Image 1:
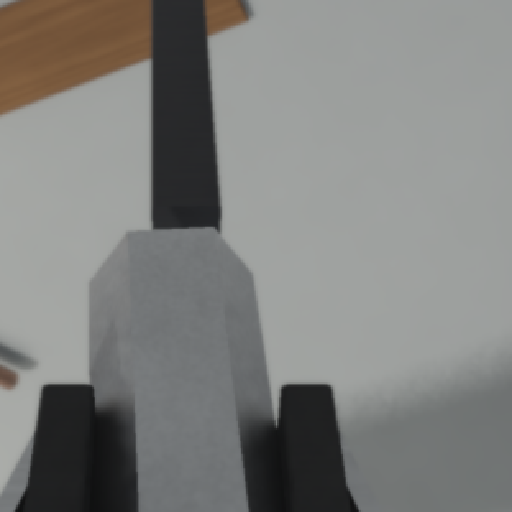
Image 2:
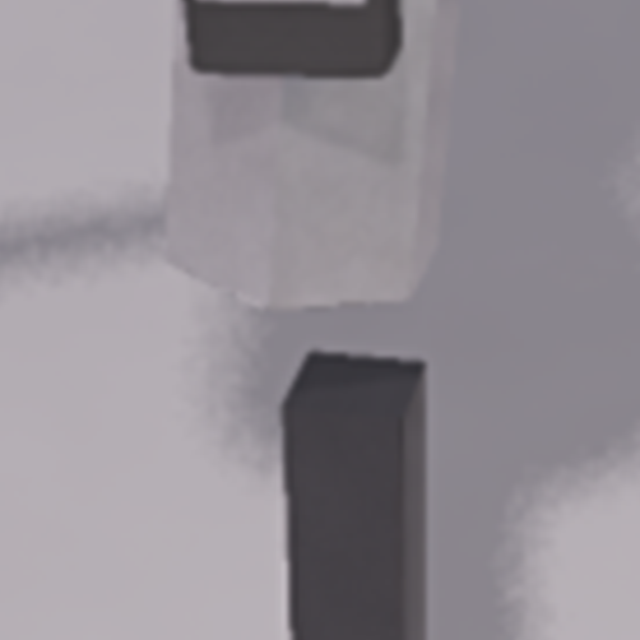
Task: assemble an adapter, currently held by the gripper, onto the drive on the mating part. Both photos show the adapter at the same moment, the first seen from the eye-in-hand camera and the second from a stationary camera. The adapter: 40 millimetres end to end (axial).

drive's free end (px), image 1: (186, 232)
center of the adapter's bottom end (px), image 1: (170, 276)
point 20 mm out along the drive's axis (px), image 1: (190, 343)
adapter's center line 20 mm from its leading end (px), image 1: (181, 411)
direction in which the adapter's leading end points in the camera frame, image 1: [-0.07, -0.69, 0.72]
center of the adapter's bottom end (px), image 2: (303, 256)
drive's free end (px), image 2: (354, 383)
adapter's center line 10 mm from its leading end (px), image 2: (311, 128)
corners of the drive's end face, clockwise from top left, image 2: (308, 350), (427, 360), (402, 419), (278, 407)
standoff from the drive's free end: 12 mm
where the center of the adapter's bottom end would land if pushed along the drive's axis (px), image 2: (307, 393)
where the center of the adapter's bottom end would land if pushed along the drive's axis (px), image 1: (169, 215)

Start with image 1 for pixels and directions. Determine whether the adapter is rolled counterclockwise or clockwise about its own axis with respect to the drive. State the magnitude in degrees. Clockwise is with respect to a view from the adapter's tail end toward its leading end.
0°

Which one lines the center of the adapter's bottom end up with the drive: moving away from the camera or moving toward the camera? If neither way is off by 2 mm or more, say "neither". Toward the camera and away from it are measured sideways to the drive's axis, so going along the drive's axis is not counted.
away

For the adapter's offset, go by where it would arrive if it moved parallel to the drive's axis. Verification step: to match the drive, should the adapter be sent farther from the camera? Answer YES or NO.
YES

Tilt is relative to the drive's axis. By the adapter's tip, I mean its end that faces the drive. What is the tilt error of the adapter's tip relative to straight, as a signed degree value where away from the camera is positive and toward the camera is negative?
-4°

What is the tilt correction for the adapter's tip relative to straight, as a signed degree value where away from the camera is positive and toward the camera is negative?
+4°

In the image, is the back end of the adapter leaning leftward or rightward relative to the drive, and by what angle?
Rightward, 3°
